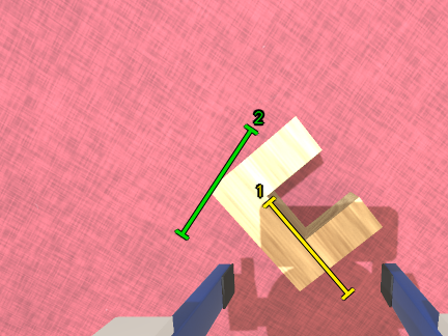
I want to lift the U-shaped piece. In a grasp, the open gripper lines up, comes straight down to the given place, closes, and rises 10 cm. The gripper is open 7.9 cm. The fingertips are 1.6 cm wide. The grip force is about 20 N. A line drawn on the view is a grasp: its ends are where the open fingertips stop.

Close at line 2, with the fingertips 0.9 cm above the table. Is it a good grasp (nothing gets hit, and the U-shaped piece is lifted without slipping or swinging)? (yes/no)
no
